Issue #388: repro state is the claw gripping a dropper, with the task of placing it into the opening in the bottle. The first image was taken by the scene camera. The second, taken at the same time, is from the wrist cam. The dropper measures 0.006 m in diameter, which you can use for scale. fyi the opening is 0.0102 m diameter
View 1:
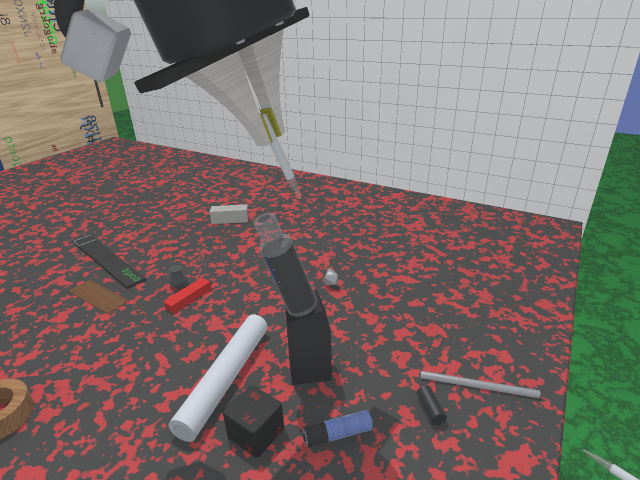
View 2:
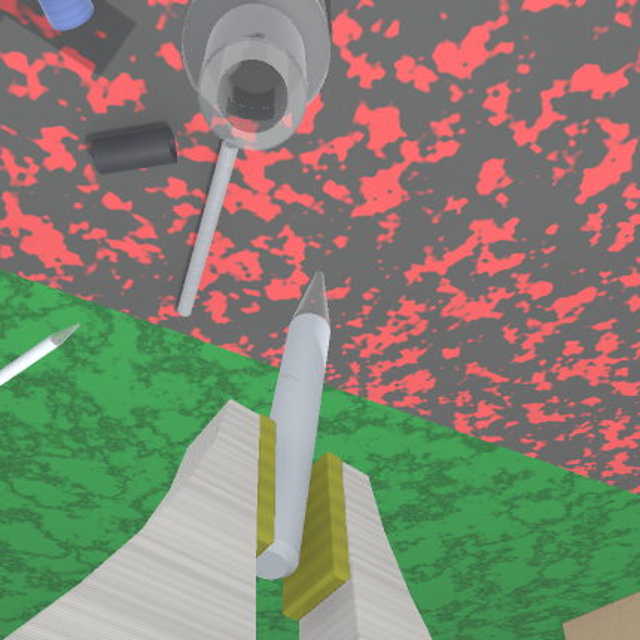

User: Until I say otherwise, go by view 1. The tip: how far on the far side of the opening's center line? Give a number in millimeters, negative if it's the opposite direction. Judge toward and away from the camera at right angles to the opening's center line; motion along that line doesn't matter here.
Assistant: 4.4
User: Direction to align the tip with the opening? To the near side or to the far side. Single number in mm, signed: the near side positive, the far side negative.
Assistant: 4.4
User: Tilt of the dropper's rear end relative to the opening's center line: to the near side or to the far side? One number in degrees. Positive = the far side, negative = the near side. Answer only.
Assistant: -6
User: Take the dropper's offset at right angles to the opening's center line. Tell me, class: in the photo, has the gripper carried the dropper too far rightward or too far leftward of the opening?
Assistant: It has carried it too far rightward.
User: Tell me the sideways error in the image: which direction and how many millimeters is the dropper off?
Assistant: Right, 29.0 mm
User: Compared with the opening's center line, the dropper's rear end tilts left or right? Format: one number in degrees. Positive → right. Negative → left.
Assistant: -4
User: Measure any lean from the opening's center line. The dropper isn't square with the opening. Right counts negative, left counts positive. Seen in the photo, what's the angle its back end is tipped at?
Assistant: 4°
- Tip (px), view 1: [300, 198]
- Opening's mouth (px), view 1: [263, 218]
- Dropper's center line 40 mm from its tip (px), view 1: [277, 150]
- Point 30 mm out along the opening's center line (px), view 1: [247, 180]
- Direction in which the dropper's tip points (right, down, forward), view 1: [0.34, 0.73, 0.59]
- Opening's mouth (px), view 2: [252, 97]
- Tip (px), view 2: [319, 274]
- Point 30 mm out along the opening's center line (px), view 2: [245, 185]
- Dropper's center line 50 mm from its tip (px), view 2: [285, 468]
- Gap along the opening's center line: 1.6 mm
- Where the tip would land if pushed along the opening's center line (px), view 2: [319, 269]
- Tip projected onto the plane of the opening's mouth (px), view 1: [301, 200]
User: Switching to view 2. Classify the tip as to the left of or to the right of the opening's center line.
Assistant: Right
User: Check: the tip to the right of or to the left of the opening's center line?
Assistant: Right
